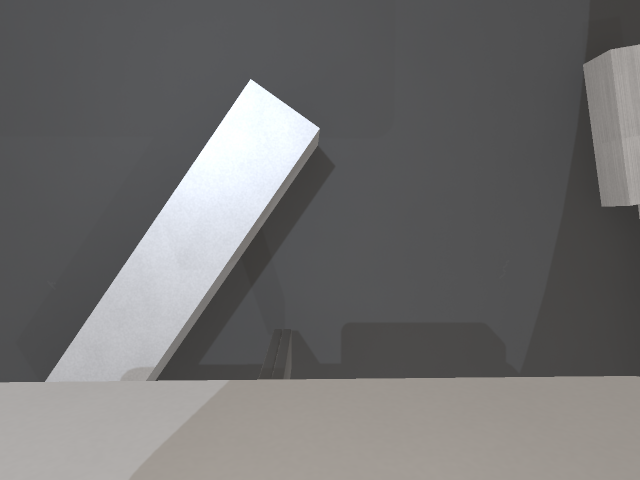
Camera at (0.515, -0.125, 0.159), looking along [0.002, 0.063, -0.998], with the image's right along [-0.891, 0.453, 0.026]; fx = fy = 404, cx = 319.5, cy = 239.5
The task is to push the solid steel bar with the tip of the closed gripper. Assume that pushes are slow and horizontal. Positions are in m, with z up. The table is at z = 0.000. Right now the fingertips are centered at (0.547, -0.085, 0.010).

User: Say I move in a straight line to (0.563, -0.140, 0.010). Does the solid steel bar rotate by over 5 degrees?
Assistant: Yes.
